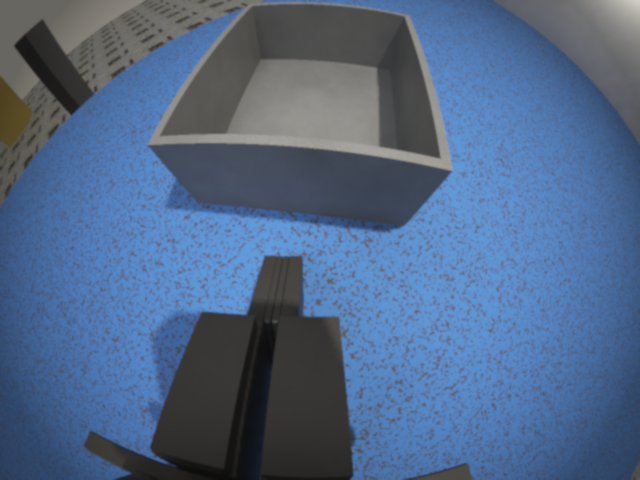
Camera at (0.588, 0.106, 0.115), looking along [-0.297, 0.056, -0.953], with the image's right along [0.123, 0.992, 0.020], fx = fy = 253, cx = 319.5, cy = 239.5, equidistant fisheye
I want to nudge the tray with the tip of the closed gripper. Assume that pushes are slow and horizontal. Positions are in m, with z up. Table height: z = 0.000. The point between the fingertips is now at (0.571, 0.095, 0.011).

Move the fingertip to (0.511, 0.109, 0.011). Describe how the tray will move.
It slides along with almost no turn.

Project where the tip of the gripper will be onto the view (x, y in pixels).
(303, 157)

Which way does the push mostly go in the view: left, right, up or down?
up

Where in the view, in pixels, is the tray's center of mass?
(313, 93)

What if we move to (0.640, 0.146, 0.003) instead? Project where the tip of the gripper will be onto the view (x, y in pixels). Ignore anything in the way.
(416, 410)

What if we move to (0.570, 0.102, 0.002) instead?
(302, 278)
